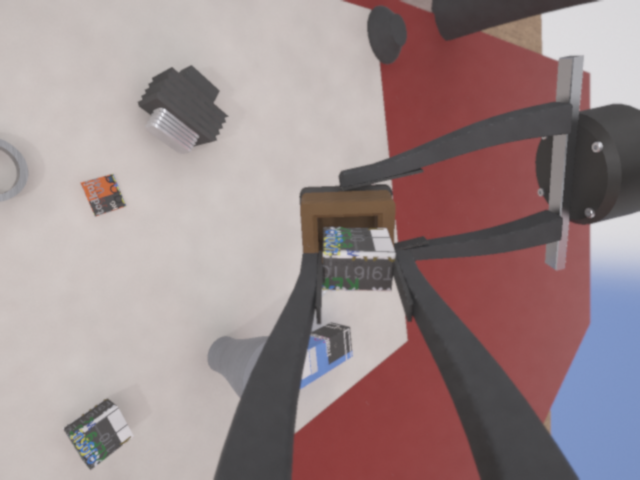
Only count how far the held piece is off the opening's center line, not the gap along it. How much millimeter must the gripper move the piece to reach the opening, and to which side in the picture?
2.2 mm to the left
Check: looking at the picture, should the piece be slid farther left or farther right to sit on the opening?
Farther left
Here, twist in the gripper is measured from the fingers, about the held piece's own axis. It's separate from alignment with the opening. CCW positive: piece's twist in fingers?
-3°
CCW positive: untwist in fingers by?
+3°
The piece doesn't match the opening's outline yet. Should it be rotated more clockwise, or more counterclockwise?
It should be rotated more counterclockwise.
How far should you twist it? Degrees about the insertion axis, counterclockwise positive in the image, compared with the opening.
+3
